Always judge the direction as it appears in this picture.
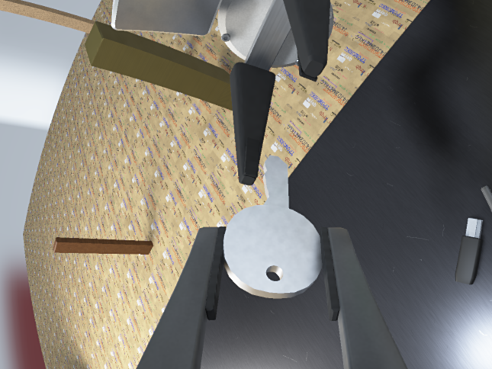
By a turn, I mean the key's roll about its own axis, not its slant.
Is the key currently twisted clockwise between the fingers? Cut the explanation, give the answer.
Yes

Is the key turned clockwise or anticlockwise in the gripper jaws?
Clockwise
